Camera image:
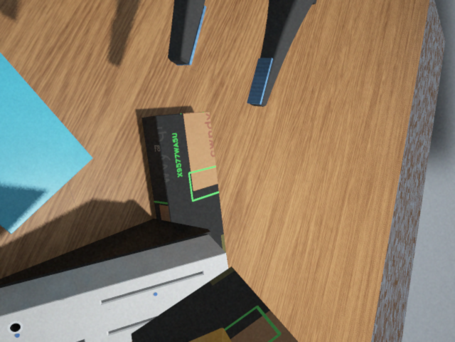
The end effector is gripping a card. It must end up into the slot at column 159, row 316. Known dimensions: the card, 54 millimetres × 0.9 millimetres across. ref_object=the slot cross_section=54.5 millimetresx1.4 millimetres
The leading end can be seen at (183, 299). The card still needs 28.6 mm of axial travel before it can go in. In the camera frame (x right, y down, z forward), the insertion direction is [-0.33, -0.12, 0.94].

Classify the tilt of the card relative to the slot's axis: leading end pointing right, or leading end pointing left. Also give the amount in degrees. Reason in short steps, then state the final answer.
Leading end at (183, 299)
20 mm back along its center line: (193, 322)
If it were straight, that would be at (193, 322)
The difference has a component of 0.0 px right
At about 2.5 px/mm, that's 0.0 / 2.5 = 0.0 mm
Its tail end leans asin(0.0 / 20) = 0° that way
Answer: 0 degrees
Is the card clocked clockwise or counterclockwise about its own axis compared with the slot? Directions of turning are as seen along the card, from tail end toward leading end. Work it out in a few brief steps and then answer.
Across its leading end, its midline runs from (134, 332) to (229, 268)
Matched to the slot, that would run from (127, 316) to (234, 283)
So it's rolled about 19° counterclockwise
Answer: counterclockwise
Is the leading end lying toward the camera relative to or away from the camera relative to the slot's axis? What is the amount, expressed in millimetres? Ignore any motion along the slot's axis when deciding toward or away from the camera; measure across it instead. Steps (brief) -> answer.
Leading end at (183, 299), slot at (159, 316)
Gap along the axis ≈ 28.6 mm
Pushed straight in, it lands at (172, 274)
Its miss has a component of 34.1 px toward the camera
Scale that way ≈ 1.67 px/mm
Offset = 34.1 / 1.67 = 20.4 mm
Answer: toward, 20.4 mm
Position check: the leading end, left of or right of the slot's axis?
right
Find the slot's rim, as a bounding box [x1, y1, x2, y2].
[109, 301, 206, 334]
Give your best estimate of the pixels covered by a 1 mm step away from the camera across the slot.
1.6
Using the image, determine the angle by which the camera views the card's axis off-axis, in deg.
30 degrees
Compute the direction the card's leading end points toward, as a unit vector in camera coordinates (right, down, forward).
[-0.33, -0.12, 0.94]
